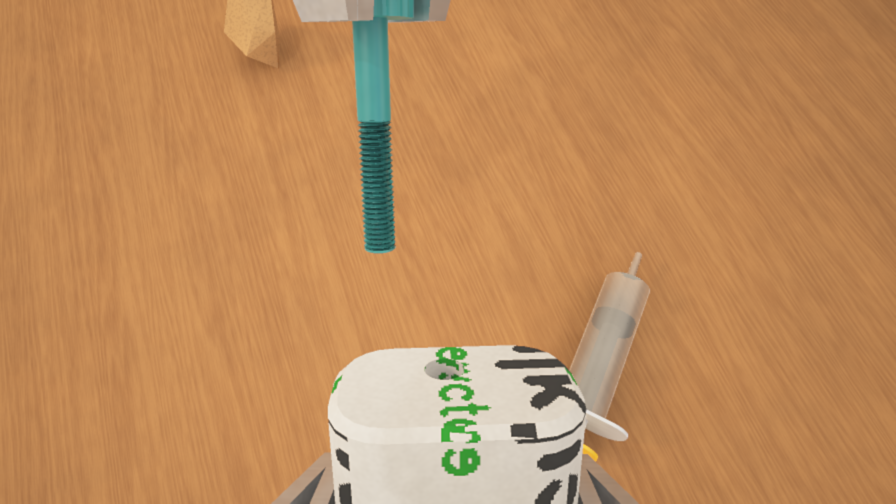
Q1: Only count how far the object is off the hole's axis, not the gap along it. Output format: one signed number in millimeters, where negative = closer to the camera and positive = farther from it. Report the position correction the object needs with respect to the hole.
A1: -1.2
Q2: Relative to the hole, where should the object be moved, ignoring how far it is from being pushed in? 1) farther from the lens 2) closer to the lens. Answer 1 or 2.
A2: 2
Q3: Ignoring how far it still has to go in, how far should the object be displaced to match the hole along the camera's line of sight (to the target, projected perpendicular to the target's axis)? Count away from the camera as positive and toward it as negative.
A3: -1.2 mm
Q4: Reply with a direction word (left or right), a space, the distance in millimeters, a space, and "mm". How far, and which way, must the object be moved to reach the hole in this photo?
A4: right 7.9 mm
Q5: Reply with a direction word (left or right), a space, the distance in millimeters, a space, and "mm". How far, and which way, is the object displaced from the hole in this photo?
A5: left 7.9 mm
